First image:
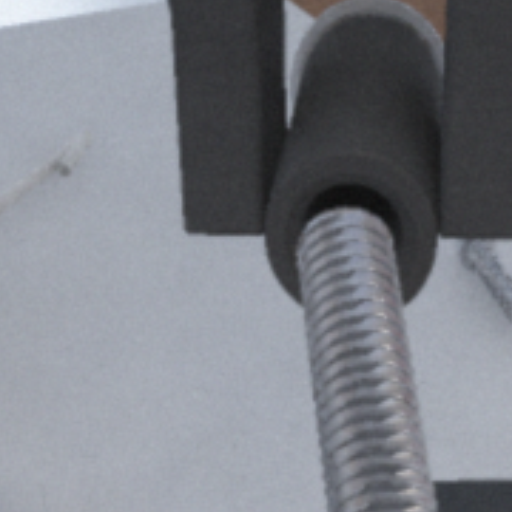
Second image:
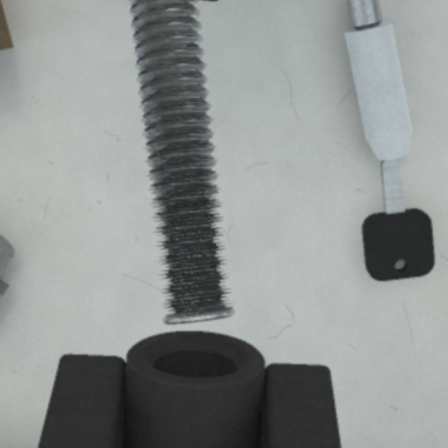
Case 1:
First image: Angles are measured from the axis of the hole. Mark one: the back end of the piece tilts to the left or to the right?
right

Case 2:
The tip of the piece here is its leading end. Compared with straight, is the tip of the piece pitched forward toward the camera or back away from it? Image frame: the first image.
The tip is pitched forward toward the camera.

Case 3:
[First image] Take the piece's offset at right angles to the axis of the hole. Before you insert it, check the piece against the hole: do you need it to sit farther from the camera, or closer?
Farther

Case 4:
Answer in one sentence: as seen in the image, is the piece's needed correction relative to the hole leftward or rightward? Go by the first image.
Its needed correction is rightward.

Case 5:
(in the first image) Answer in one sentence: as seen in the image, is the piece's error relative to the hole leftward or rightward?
Its error is leftward.

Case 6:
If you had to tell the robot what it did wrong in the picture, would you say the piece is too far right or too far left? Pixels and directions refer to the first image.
I'd say it's too far left.
